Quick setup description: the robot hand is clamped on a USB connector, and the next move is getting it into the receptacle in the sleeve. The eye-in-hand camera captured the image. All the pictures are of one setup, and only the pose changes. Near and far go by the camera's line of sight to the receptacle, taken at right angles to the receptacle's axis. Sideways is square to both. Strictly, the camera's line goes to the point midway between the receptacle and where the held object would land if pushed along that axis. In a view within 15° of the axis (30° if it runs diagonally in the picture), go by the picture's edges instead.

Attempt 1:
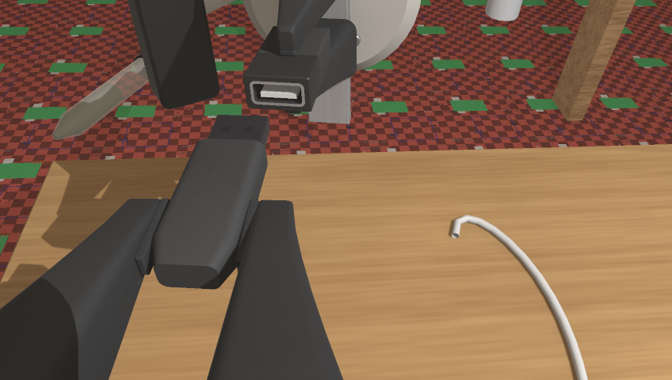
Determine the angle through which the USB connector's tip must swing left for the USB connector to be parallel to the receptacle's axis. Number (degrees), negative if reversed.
-5
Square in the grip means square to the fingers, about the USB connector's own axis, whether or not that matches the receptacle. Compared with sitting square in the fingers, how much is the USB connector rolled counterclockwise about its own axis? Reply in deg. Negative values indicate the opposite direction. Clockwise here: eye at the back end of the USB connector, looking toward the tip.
0
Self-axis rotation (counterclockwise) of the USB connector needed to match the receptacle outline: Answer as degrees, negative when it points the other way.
0
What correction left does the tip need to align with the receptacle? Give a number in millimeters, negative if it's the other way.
-4.0

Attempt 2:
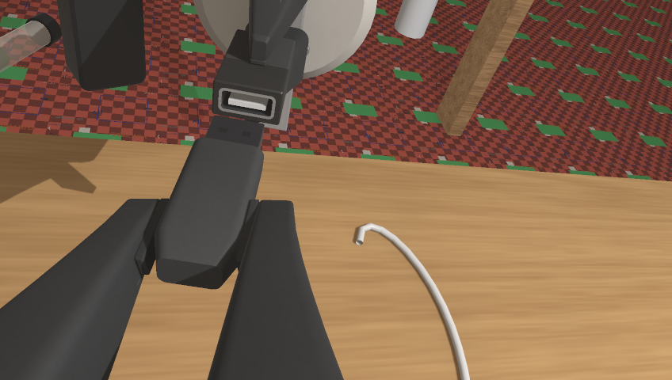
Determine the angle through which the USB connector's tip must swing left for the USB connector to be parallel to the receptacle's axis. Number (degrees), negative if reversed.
0
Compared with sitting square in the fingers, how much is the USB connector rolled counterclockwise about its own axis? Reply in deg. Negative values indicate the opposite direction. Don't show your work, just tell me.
-12
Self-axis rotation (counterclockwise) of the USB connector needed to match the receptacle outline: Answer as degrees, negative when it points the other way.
0
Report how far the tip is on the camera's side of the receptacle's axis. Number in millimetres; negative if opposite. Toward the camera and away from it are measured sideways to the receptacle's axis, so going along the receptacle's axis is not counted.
-0.1
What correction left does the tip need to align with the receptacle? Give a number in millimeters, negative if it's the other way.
-0.1

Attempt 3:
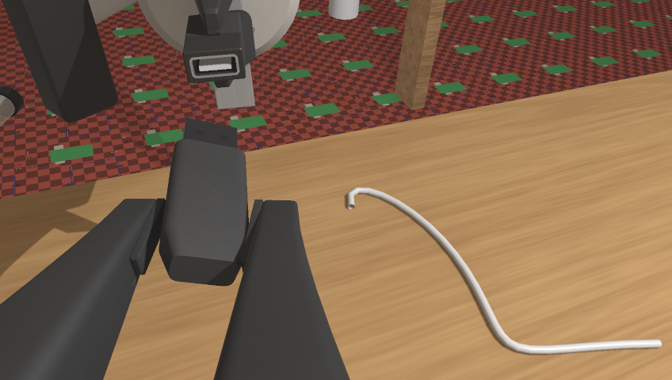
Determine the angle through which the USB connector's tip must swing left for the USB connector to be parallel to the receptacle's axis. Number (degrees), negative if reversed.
0
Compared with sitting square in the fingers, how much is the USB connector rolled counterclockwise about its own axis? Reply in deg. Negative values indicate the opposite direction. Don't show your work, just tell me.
-20
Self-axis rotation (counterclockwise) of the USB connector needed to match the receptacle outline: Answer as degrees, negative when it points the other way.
20
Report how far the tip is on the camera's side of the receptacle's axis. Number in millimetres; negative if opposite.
2.4
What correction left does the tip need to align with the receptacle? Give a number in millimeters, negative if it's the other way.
-0.4

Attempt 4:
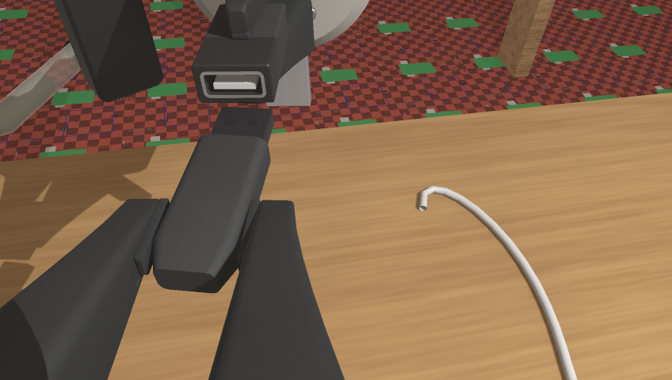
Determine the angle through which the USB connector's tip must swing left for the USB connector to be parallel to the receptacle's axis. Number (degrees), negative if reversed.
3
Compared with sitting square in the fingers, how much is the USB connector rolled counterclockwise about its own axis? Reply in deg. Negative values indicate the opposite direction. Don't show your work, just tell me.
0
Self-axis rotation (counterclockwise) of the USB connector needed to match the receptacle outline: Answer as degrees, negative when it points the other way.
1
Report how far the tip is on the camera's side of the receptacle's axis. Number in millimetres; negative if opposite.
-6.1
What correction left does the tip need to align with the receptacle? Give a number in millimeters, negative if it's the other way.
5.1

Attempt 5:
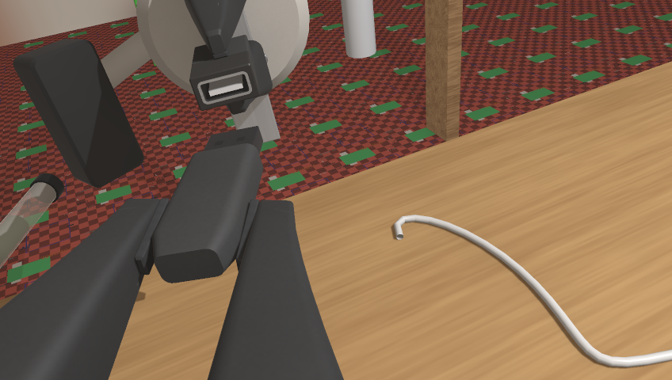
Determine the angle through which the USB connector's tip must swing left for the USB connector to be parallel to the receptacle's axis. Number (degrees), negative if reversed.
11
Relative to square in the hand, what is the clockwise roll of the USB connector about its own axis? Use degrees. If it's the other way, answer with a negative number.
-11
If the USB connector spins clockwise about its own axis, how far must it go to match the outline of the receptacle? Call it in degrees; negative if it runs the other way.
1
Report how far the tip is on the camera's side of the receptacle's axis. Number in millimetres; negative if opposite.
-2.9
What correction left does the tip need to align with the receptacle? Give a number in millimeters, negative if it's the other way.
2.7

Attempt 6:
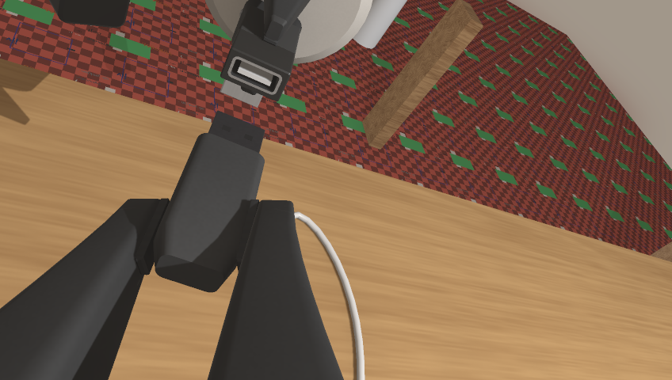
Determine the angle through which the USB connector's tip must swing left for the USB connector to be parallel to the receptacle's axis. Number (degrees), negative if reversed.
0
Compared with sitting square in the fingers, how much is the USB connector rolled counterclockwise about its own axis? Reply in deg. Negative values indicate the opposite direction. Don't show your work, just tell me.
-27
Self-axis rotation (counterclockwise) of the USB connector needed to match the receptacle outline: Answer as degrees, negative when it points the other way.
0
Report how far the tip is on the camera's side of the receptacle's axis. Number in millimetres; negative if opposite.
0.1
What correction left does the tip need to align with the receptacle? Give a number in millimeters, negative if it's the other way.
0.1

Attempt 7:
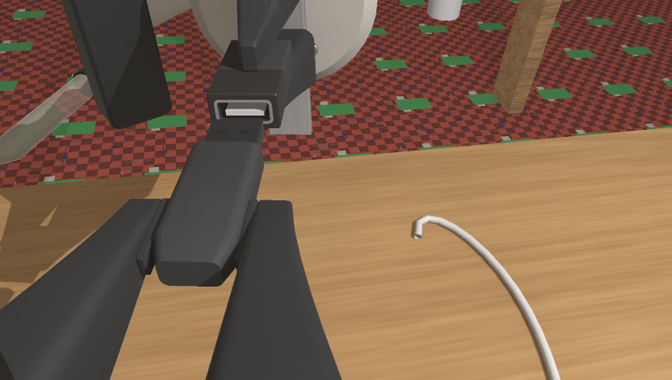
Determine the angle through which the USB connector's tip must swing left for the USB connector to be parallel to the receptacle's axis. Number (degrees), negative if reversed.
0
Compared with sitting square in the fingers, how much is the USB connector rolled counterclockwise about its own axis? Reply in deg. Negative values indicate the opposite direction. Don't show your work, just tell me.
0
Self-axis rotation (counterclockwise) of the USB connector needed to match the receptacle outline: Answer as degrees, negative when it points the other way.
0
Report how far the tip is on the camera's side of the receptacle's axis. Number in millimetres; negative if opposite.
0.0
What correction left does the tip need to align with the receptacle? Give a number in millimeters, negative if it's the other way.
0.0

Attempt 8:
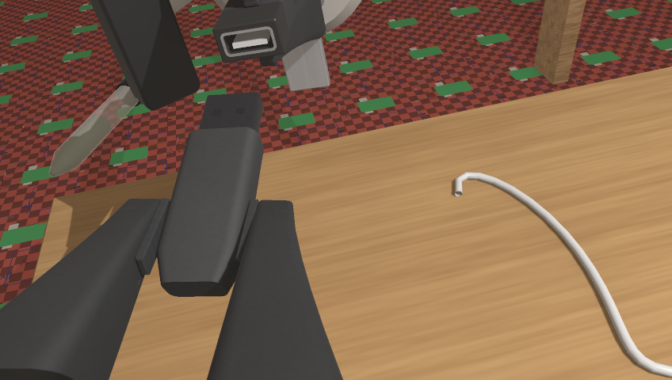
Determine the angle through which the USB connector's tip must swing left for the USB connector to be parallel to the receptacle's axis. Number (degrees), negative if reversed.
-6
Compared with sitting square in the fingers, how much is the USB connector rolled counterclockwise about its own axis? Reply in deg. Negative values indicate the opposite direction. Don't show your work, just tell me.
6
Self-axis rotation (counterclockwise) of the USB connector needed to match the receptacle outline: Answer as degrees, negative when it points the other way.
3
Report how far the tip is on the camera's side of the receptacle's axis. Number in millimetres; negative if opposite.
-0.7
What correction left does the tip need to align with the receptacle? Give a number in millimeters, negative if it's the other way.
2.1
